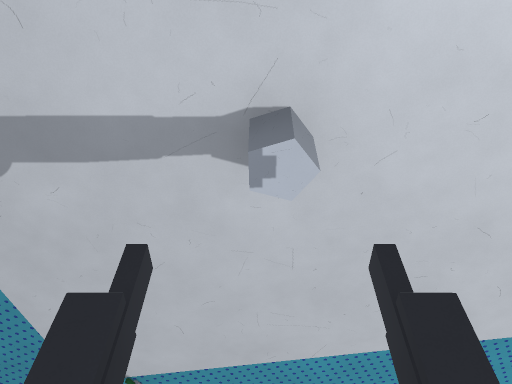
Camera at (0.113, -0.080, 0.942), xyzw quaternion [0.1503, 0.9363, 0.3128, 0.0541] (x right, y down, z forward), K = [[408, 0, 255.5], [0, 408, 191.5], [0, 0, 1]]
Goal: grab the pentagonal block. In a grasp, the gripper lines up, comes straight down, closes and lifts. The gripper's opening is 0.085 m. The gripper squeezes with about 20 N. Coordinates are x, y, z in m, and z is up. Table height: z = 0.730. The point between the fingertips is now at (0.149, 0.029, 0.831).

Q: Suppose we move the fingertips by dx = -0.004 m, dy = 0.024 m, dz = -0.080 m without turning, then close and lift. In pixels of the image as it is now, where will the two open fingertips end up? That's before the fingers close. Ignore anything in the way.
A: (206, 180) and (354, 179)

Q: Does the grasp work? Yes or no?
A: Yes

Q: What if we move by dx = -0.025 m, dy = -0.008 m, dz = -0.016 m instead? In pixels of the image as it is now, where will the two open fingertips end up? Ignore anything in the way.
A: (207, 198) and (422, 198)

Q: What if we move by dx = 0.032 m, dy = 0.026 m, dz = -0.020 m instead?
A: (124, 277) and (302, 277)

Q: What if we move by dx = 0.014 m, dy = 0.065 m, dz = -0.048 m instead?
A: (198, 276) and (346, 276)

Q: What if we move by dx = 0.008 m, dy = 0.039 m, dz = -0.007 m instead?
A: (177, 303) and (362, 304)

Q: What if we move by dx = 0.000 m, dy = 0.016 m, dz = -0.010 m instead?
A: (172, 263) and (371, 263)
